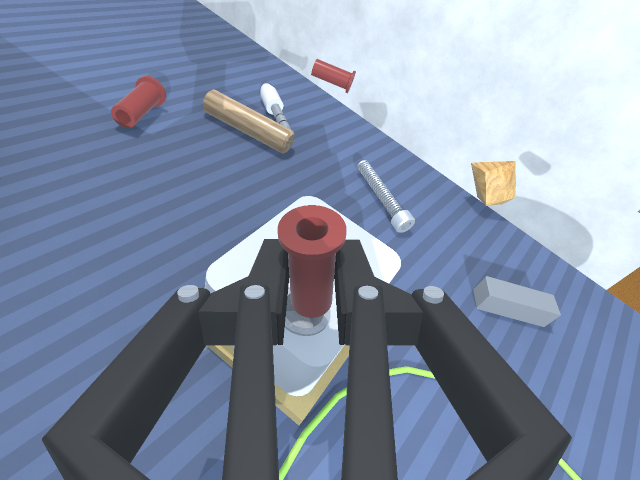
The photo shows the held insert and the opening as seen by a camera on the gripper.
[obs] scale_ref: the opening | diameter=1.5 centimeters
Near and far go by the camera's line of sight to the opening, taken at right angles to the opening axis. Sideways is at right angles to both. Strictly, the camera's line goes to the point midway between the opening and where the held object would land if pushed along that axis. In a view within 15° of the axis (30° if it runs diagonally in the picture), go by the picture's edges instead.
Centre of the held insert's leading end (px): (311, 299)
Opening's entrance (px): (303, 308)
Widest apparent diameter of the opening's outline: 43 px
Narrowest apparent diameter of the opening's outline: 36 px
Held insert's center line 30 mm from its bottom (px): (312, 236)
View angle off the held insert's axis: 34°

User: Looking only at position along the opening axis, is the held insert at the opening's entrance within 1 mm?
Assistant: No
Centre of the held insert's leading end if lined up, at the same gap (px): (311, 291)
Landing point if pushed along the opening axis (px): (303, 316)
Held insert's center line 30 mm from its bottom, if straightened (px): (340, 240)

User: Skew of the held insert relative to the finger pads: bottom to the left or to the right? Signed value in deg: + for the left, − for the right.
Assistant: 0

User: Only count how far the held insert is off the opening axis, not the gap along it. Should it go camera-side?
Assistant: No.

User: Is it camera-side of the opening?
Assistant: Yes.

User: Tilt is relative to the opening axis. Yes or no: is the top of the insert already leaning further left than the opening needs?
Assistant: yes

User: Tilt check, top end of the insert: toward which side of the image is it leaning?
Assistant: Left
